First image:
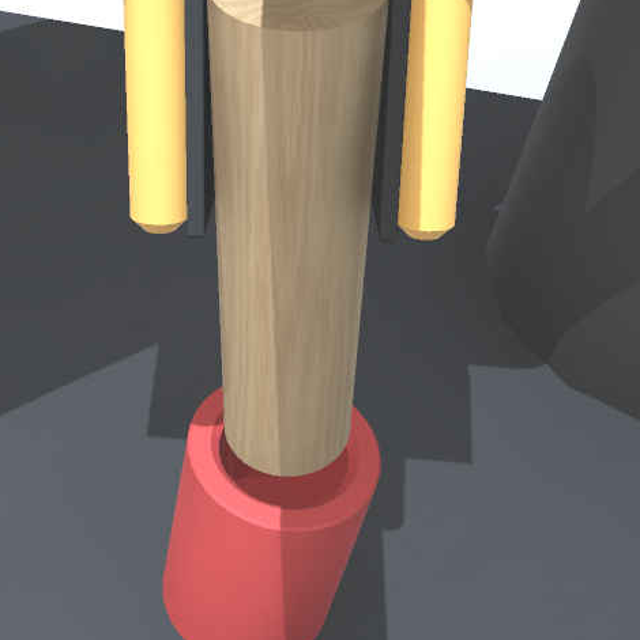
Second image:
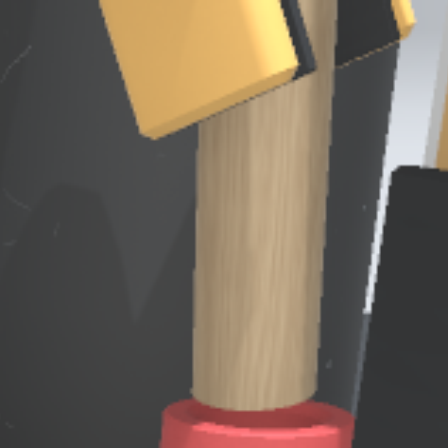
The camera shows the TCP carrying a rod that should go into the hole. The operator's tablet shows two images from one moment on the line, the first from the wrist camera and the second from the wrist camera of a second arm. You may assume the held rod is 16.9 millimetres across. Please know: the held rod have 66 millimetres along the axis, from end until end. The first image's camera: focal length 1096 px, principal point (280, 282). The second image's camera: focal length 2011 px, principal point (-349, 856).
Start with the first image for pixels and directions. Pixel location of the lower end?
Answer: (287, 424)

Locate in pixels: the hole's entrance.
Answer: (285, 446)

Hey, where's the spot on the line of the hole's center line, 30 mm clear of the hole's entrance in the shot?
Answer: (328, 289)

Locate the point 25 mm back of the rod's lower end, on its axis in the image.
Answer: (290, 293)

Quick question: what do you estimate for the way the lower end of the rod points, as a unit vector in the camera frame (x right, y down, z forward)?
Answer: [-0.01, 0.71, 0.70]

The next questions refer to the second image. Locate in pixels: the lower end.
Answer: (253, 390)

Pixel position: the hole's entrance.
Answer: (259, 413)

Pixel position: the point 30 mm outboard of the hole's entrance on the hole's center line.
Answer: (283, 192)

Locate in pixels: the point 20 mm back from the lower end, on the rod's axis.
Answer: (259, 248)

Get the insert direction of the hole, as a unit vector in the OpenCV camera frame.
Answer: [0.01, 0.91, 0.41]

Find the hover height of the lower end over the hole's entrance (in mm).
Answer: 3.2 mm

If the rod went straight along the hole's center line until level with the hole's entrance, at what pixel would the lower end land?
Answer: (250, 412)

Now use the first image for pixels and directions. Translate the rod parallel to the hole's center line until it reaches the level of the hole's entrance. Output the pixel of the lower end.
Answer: (283, 439)

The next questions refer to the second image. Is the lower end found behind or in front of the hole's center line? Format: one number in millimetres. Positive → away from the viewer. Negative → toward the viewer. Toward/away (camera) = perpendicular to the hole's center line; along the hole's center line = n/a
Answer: 0.3

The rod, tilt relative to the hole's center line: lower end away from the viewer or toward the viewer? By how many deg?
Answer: Away, 8°

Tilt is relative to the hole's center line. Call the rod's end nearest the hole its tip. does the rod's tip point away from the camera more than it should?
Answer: yes

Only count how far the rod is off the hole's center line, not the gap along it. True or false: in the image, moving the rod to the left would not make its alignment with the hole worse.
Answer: False

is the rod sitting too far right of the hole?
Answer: no

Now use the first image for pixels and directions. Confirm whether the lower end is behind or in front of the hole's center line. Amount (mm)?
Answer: Behind, 1.1 mm

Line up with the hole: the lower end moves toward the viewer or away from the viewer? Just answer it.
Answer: Toward
